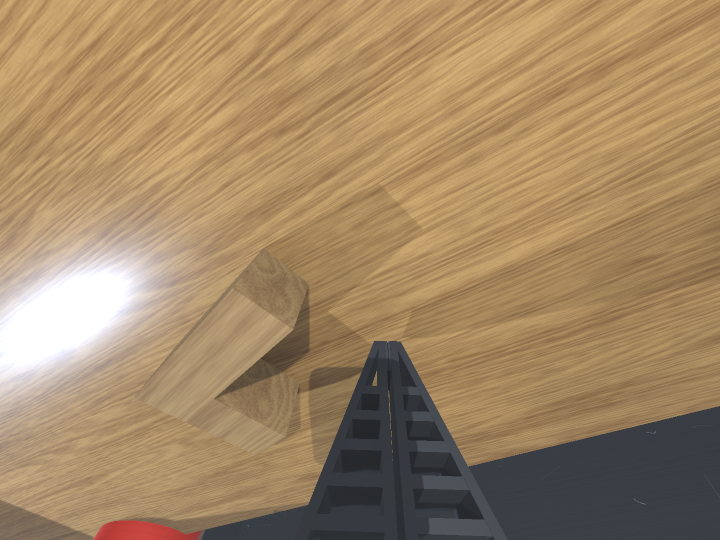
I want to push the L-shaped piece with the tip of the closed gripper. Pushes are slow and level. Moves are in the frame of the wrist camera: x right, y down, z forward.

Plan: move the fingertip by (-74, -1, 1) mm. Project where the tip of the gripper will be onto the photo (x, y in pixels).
(224, 347)

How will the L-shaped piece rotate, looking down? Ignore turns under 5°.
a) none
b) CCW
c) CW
b
